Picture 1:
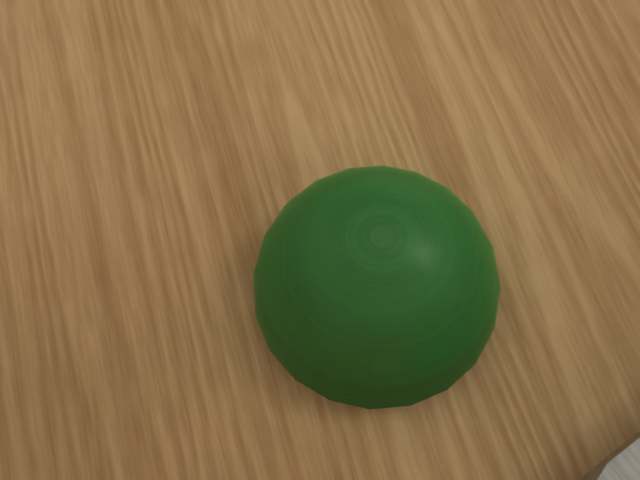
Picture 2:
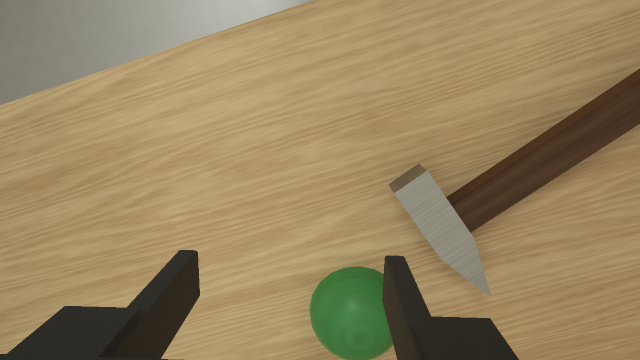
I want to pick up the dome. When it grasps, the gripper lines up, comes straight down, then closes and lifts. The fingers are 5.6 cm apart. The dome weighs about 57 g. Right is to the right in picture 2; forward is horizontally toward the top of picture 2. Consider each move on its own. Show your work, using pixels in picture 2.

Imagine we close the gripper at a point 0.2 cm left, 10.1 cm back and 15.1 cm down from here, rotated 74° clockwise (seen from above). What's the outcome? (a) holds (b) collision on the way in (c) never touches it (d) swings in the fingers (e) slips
Open fingertips: [299, 276] and [319, 344]
Their height above the table: 1.6 cm
Way in: a finger hits the dome at [329, 348].
Answer: b

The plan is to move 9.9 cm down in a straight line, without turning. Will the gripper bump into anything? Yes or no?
Path of the gripper's tip: [291, 275] to [307, 193]
Height above the table: 16.7 cm to 6.8 cm
Nothing is in the way.
Answer: No
